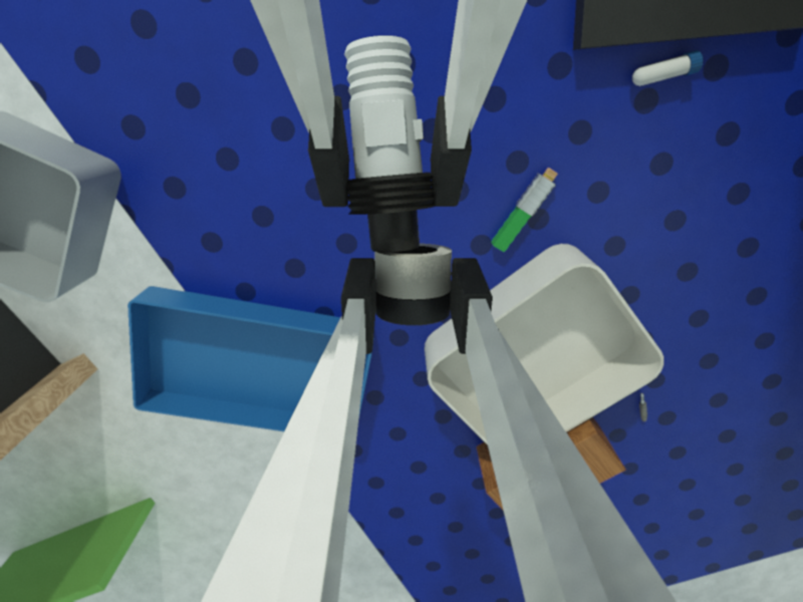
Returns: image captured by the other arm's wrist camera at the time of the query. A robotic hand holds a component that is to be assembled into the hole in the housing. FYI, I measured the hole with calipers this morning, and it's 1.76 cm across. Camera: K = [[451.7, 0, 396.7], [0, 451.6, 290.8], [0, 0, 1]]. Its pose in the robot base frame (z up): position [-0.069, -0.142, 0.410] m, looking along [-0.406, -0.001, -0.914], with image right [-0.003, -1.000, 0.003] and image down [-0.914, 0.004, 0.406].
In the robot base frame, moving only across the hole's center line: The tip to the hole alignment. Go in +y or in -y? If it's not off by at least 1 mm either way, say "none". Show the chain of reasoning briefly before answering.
Move right ≈ 6.3 mm, along [0.00, -1.00, 0.02]
Move away from the camera ≈ 2.4 mm, along [-0.14, -0.02, -0.99]
y: 6.3 × -1.0 + 2.4 × -0.02 = -6.3 mm
Answer: -y
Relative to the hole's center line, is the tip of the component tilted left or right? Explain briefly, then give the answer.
Tip at (395, 248)
50 mm back along its center line: (381, 96)
If it were straight, that would be at (394, 94)
The difference has a component of 13.1 px left
At about 3.08 px/mm, that's 13.1 / 3.08 = 4.3 mm
Its rear end leans asin(4.3 / 50) = 5° that way, so its tip points right
Answer: right
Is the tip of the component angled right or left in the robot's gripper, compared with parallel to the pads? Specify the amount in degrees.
right, 5°
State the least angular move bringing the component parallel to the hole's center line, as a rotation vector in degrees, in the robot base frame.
[-1, -2, -5]
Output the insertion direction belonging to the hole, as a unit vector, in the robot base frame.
[-0.99, 0.00, 0.14]
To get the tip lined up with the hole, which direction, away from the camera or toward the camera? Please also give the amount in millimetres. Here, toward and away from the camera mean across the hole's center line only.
away, 2.4 mm
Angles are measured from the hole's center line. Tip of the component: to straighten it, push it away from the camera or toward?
Away
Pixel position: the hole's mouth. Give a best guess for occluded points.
(413, 249)
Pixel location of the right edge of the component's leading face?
(418, 246)
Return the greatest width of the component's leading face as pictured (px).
47 px
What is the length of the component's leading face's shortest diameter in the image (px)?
6 px
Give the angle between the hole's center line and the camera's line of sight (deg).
79°
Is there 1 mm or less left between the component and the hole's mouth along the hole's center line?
yes
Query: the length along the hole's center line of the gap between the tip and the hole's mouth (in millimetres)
0.9 mm
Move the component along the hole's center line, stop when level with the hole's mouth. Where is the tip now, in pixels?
(395, 250)
